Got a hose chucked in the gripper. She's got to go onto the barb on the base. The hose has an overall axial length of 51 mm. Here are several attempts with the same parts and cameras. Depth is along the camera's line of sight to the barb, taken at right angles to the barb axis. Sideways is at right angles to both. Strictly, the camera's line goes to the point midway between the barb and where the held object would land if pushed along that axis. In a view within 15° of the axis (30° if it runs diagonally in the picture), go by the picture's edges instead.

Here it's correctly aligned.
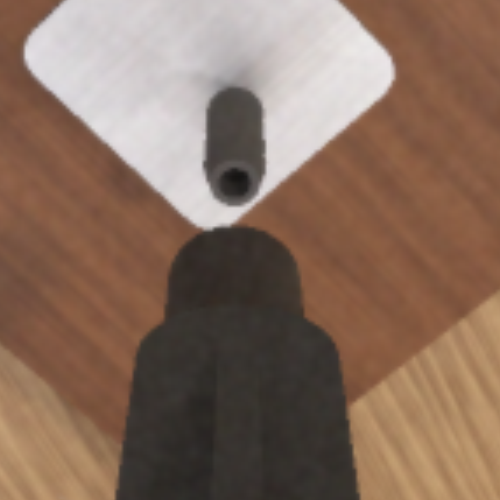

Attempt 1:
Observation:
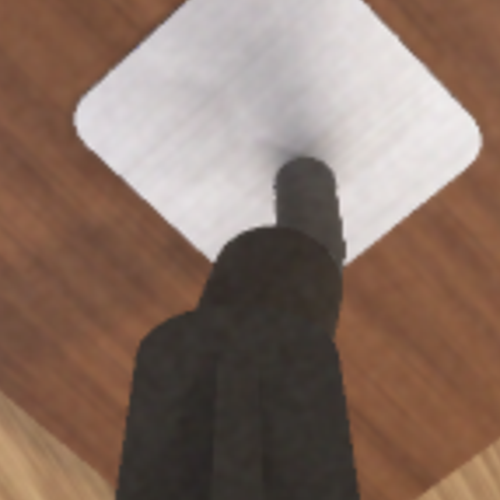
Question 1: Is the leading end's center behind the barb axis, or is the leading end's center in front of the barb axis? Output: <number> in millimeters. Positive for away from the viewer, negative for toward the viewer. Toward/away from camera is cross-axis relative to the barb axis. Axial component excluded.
-3

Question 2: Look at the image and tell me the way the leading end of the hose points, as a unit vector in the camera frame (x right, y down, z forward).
[0.17, -0.38, 0.91]

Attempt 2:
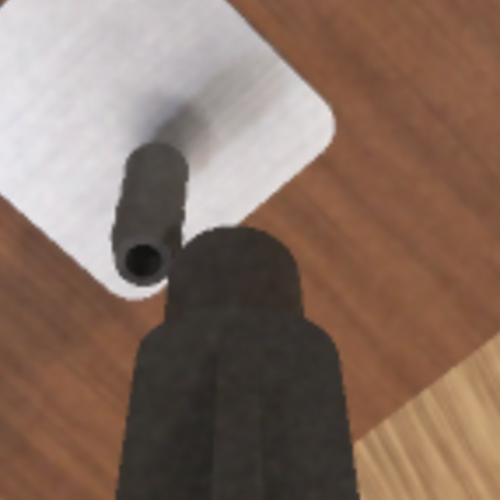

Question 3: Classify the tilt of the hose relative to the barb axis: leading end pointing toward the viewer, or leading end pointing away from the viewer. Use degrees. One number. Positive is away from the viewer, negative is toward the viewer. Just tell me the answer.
0.0

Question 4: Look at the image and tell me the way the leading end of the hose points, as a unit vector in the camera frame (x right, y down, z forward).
[0.00, -0.39, 0.92]

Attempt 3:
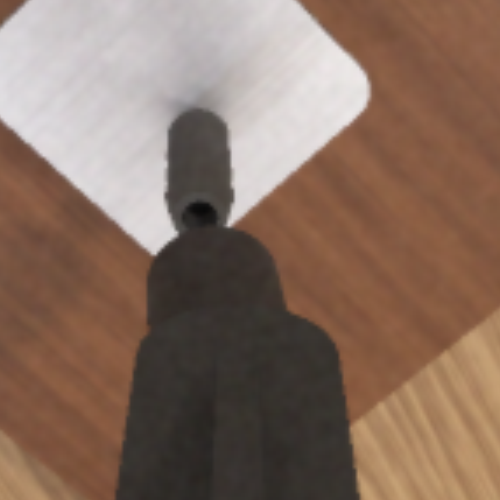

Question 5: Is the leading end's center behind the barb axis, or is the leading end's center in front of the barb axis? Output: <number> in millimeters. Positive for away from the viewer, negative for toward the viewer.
2

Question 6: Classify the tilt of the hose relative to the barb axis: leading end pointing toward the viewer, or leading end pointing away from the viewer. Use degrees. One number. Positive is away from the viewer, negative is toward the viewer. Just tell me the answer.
0.0

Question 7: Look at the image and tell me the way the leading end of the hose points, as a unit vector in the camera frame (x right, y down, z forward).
[-0.09, -0.38, 0.92]

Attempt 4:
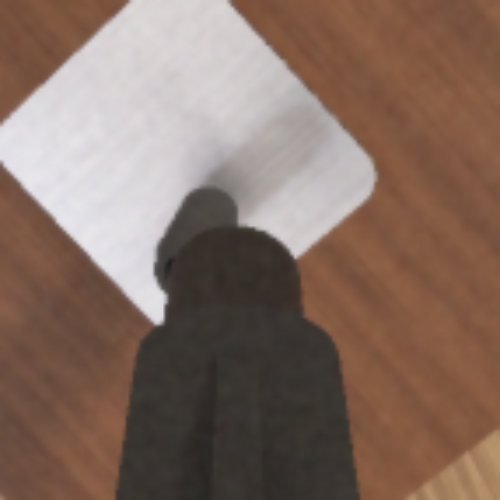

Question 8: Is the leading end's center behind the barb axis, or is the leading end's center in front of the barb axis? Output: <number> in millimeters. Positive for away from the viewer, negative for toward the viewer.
-6

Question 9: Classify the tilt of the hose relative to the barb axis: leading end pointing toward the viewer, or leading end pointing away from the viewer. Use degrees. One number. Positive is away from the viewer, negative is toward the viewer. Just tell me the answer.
-6.4

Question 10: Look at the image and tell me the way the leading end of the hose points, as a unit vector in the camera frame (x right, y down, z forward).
[0.00, -0.39, 0.92]

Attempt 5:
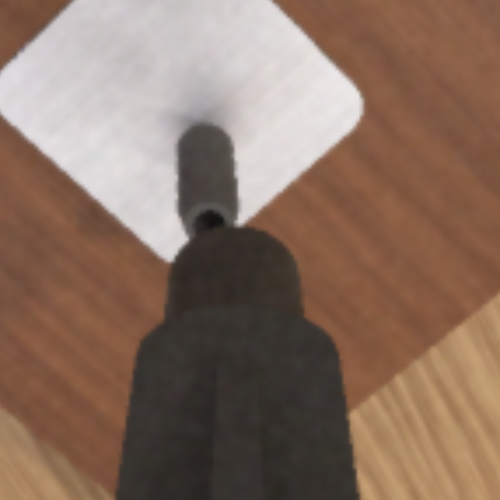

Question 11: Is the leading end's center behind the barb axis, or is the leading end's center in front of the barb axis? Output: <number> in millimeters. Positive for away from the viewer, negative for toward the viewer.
-5

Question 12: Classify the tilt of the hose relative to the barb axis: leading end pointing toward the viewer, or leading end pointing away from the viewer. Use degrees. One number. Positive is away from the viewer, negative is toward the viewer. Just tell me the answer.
0.3

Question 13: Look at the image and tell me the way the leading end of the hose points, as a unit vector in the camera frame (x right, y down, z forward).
[0.00, -0.39, 0.92]

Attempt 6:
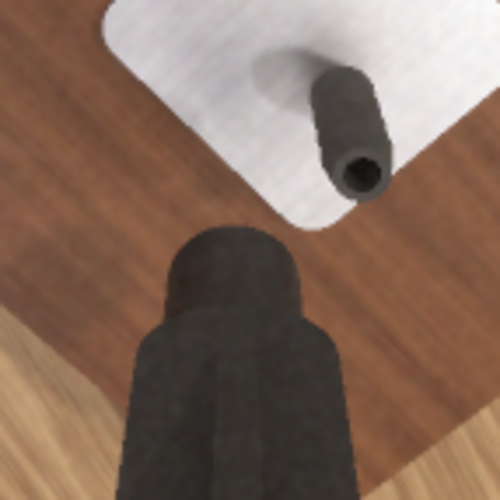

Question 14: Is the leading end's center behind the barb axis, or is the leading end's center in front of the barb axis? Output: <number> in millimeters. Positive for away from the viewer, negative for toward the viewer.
8

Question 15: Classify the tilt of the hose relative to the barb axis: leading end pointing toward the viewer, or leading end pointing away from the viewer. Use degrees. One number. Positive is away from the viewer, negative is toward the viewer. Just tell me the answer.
0.0

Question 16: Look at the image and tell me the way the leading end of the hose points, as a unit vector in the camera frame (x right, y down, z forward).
[0.00, -0.39, 0.92]

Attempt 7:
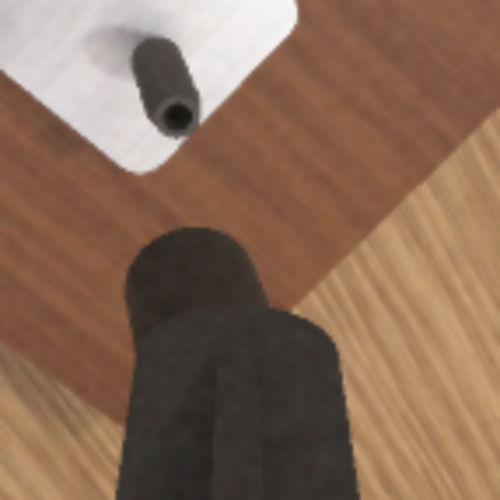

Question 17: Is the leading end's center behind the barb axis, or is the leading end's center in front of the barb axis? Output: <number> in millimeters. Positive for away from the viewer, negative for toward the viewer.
1

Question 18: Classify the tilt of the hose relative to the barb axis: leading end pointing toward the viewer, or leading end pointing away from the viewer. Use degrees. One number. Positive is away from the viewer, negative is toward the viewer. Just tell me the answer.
0.0

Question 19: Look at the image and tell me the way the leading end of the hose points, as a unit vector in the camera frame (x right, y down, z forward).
[-0.18, -0.38, 0.91]
